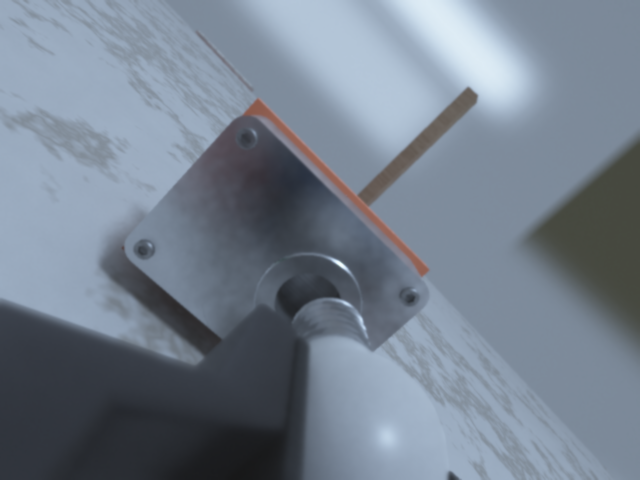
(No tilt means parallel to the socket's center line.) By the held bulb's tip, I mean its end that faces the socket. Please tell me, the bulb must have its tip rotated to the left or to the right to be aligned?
To the right.
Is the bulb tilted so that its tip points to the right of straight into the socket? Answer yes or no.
no
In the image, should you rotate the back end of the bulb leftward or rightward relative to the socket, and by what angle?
Leftward, 3°
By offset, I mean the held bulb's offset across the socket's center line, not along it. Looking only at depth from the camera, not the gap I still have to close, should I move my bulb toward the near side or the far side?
Toward the far side.
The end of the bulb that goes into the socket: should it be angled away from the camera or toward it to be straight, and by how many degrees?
Away from the camera, 4°
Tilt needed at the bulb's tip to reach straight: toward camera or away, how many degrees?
Away, 4°
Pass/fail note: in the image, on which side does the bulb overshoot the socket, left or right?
Right
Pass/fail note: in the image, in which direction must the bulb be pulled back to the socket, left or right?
Left
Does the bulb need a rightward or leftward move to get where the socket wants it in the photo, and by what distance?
Leftward, 5 mm
